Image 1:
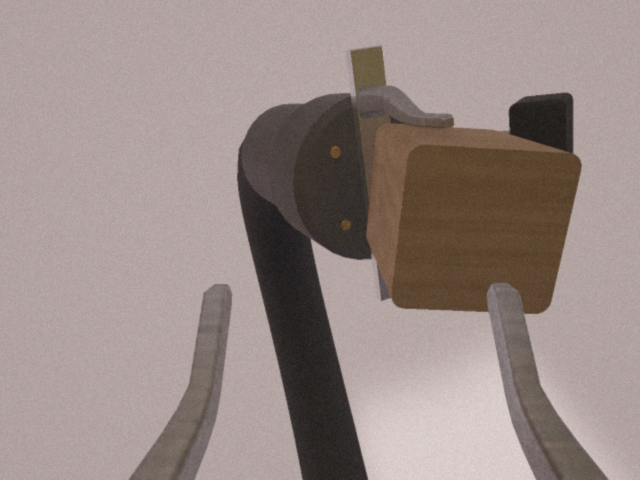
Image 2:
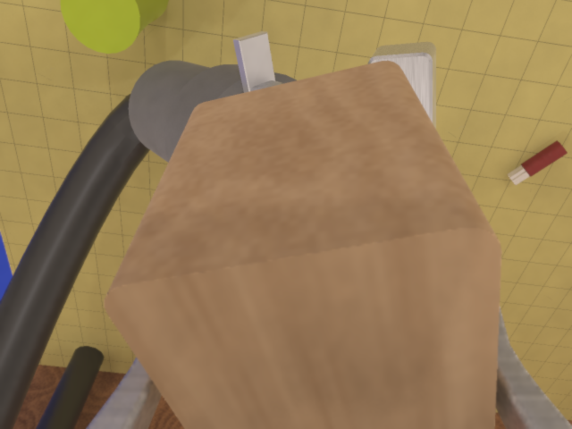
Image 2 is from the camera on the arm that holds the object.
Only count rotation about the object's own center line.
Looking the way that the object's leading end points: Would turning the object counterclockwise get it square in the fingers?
No

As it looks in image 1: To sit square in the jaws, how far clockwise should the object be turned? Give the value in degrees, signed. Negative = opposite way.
-12

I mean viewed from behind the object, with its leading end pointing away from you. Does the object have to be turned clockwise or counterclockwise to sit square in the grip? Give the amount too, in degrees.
12 degrees clockwise
